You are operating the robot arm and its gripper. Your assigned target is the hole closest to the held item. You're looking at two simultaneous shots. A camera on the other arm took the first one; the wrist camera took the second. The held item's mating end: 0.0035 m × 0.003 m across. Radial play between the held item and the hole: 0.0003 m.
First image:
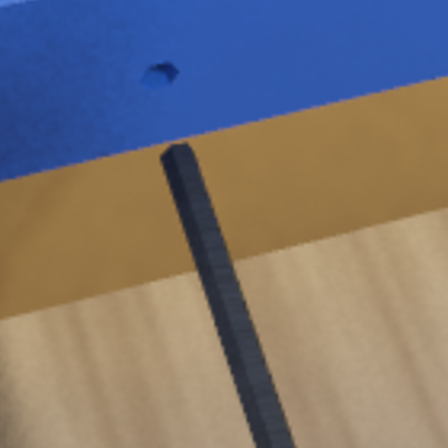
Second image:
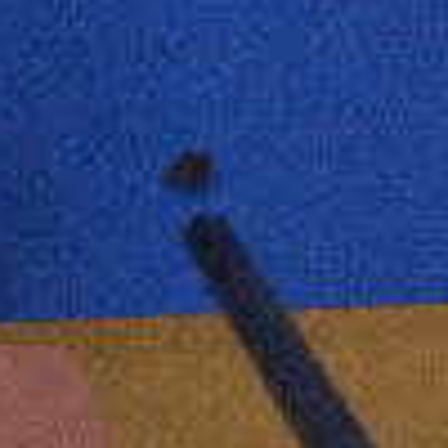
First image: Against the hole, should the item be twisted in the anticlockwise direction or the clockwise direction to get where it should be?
anticlockwise
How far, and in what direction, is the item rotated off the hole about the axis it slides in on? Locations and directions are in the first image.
9 degrees clockwise
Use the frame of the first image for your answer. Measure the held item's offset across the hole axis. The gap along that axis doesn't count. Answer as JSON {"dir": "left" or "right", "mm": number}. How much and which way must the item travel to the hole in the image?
{"dir": "right", "mm": 0.9}
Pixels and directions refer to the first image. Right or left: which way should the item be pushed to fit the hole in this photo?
It should be pushed to the right.
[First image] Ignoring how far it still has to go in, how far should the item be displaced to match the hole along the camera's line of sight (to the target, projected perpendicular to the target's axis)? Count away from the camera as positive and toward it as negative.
-1.4 mm
